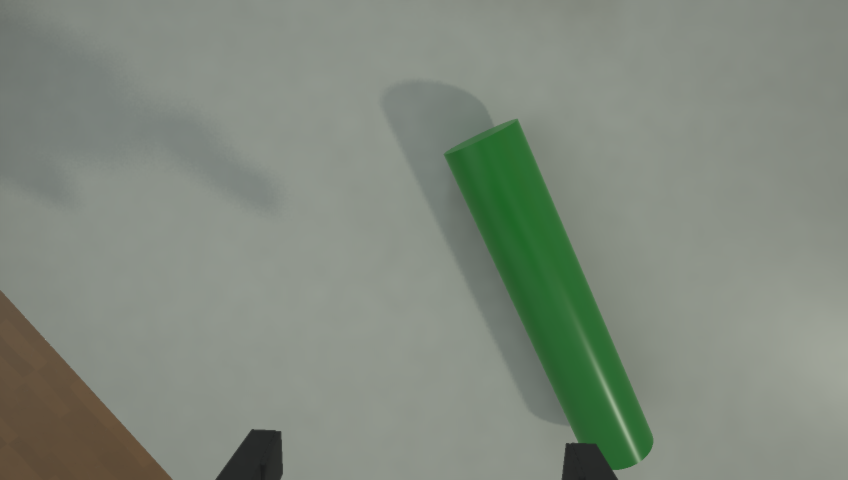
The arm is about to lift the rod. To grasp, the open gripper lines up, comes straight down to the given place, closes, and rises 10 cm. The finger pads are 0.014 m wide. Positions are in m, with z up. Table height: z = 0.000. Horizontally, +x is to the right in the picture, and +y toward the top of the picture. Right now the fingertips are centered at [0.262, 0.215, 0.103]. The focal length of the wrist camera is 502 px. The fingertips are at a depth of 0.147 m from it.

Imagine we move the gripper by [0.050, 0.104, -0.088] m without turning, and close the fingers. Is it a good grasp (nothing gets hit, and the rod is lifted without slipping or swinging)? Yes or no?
No
